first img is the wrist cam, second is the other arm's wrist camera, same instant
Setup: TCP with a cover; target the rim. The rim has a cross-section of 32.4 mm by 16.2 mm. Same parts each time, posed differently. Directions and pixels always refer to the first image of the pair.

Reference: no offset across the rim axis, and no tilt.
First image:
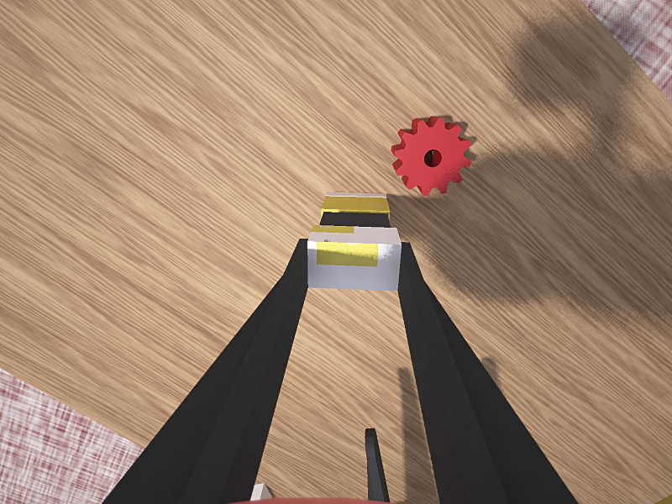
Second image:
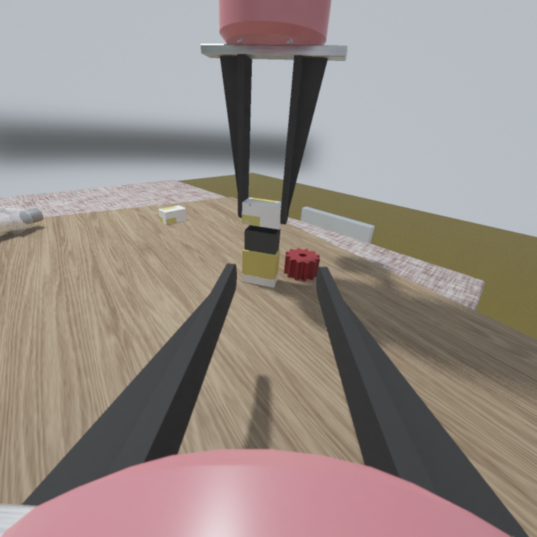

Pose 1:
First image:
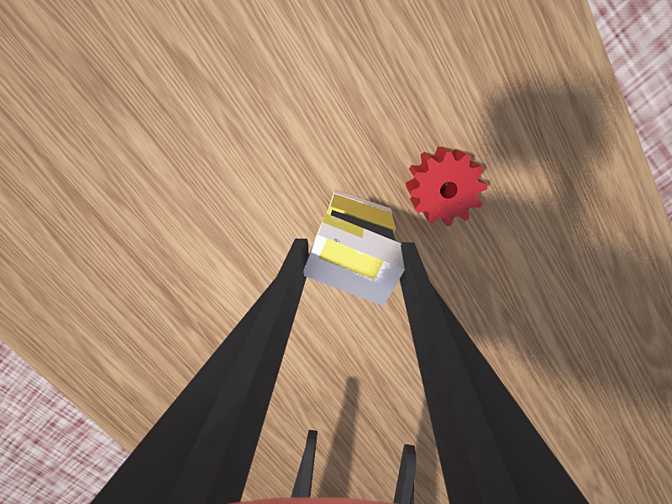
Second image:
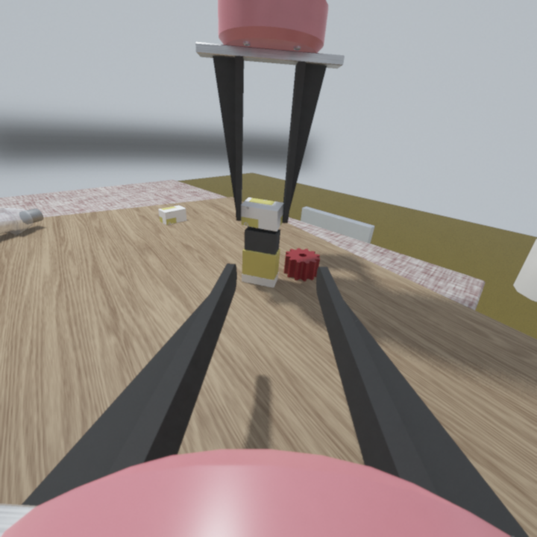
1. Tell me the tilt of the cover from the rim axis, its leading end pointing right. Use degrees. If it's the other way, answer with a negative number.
3
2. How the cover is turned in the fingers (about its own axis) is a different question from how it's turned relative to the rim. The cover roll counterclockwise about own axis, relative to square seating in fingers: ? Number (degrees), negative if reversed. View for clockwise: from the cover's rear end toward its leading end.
-21
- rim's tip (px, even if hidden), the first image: (357, 249)
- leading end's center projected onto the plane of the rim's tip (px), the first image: (355, 242)

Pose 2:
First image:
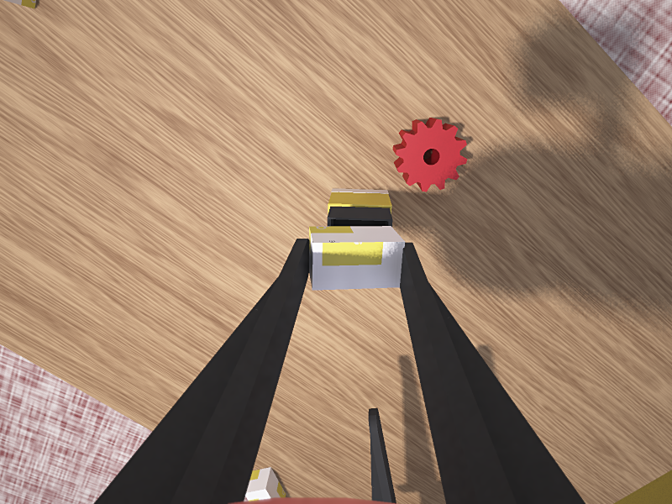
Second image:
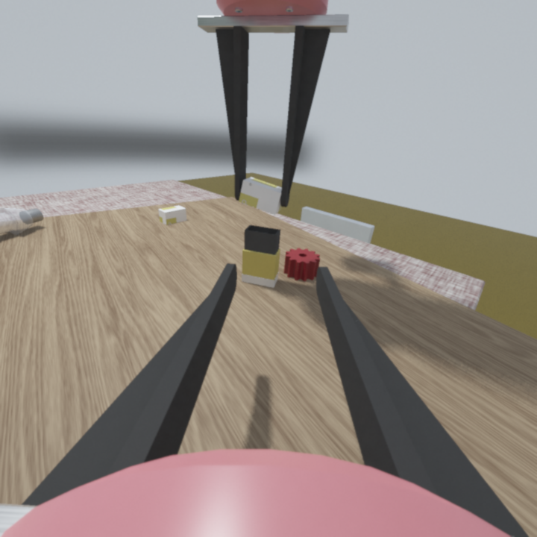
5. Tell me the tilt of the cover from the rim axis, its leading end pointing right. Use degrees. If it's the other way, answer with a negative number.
-11
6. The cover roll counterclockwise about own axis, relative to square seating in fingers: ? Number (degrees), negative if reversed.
-1
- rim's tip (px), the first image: (359, 233)
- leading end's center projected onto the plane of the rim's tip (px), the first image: (350, 230)

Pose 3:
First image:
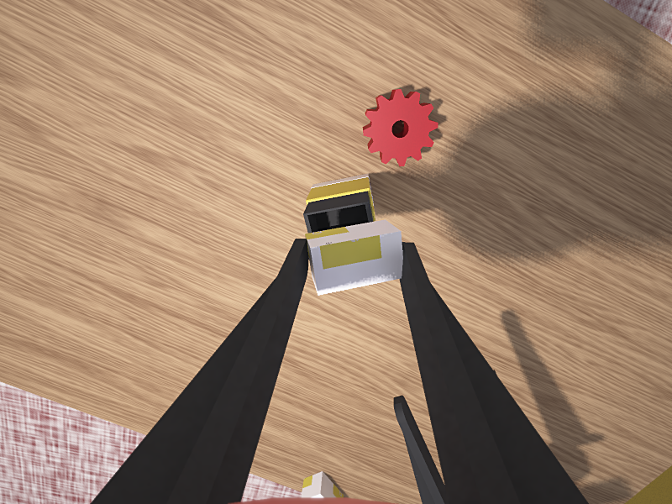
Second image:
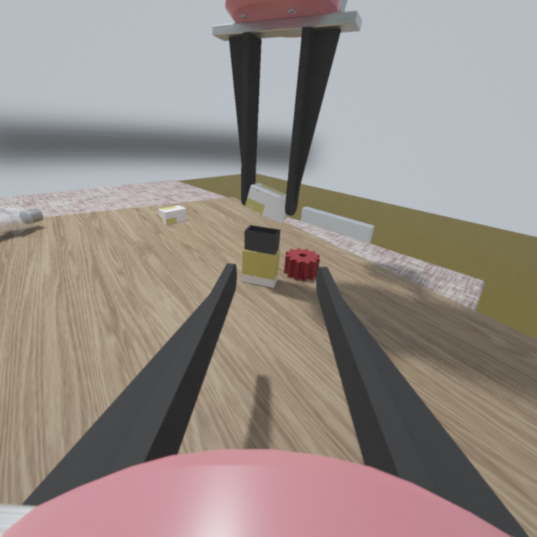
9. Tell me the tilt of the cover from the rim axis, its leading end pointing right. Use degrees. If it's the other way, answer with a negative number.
-13
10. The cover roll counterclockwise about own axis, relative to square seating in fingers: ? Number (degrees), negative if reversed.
9
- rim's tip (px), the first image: (339, 223)
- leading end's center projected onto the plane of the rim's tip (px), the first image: (349, 233)

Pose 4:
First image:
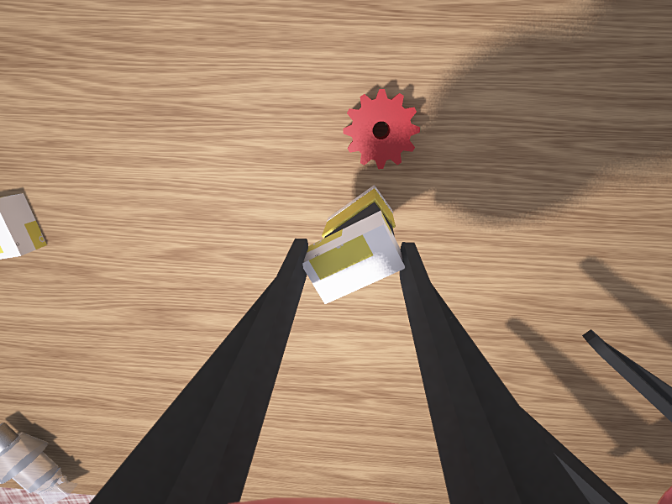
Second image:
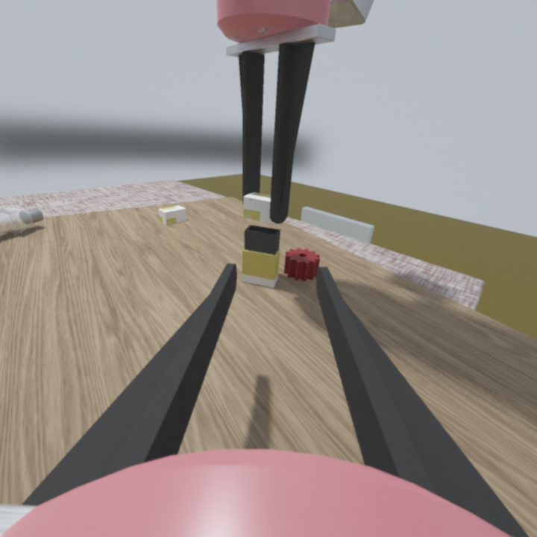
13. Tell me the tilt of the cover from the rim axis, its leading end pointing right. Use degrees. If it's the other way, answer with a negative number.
-1
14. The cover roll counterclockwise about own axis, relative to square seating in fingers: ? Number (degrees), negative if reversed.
29
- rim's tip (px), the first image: (357, 244)
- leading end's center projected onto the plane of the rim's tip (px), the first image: (354, 239)

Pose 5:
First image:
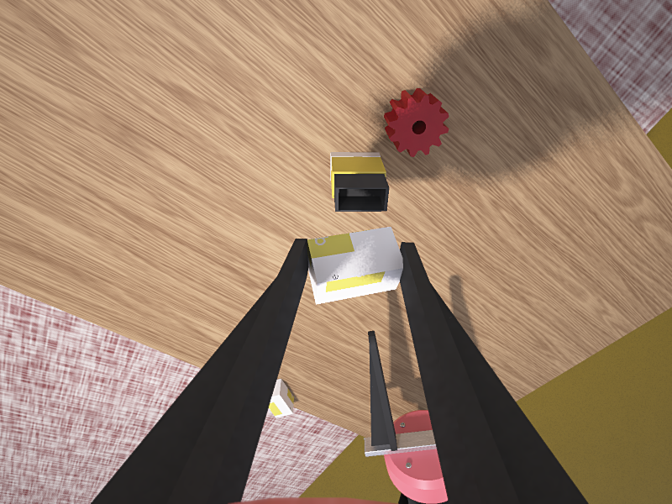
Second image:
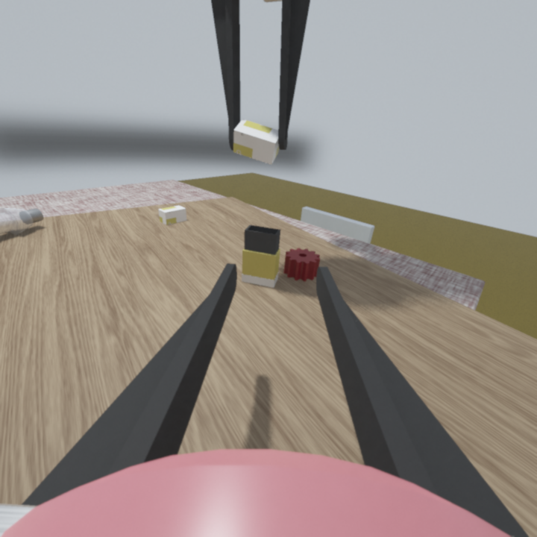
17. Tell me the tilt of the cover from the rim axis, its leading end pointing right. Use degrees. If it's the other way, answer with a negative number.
-7
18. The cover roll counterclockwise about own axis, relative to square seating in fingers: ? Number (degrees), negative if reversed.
-6
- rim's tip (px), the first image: (361, 199)
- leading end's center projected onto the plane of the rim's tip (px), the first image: (340, 182)
